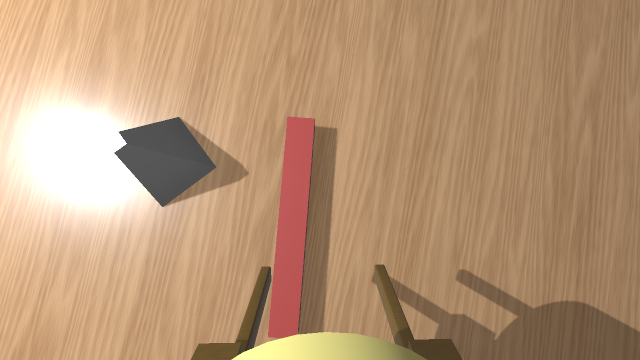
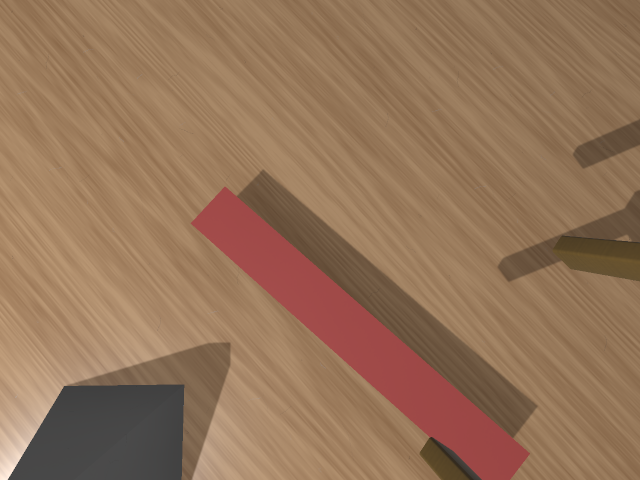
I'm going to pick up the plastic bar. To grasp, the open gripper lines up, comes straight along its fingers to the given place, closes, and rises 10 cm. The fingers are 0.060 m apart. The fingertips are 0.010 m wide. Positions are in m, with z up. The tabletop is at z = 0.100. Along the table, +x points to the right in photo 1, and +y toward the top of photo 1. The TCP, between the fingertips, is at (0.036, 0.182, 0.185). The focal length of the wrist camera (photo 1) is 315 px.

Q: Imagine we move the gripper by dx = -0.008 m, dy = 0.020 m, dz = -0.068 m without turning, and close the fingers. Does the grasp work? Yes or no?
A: Yes

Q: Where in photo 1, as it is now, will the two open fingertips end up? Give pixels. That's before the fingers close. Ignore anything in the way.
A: (274, 232) and (349, 230)

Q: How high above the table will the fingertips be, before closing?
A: 0.017 m

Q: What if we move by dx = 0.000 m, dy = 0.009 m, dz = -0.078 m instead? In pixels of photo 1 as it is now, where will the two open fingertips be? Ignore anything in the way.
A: (285, 244) and (358, 243)

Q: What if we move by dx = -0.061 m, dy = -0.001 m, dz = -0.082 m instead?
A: (213, 256) and (285, 255)
